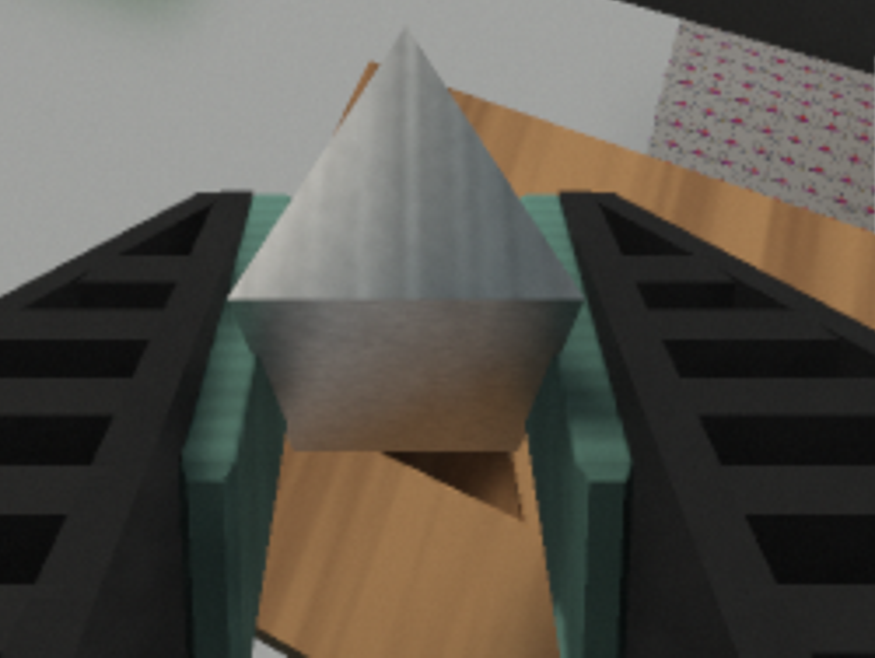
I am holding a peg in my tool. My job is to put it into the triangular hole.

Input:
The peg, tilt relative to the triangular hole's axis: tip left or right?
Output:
Left
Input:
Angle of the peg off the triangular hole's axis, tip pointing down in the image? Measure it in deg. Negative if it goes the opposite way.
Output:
-1
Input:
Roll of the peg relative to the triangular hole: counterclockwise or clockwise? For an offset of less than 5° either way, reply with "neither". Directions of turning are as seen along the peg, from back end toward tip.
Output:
Counterclockwise
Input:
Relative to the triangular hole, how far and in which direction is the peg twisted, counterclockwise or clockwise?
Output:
It's twisted 23° counterclockwise.
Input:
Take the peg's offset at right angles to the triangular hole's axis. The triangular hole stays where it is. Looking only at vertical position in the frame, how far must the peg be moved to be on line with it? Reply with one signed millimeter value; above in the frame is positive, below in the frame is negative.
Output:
+3 mm
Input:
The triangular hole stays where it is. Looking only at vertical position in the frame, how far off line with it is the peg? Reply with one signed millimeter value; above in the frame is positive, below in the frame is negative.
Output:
-3 mm
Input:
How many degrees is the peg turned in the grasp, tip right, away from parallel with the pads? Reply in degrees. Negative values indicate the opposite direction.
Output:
0
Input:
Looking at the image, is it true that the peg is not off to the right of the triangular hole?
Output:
Yes
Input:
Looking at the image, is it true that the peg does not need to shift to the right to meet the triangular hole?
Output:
No
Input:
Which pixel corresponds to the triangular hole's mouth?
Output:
[451, 417]
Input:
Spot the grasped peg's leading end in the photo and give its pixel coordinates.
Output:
[405, 377]
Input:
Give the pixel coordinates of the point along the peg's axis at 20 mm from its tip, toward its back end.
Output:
[405, 286]
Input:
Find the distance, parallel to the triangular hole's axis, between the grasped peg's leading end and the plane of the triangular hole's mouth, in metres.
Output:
Hard to tell from nearly end-on: probably 0.019 to 0.030 m. A side view would settle it.
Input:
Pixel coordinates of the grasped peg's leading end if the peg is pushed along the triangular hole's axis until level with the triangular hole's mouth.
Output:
[435, 460]
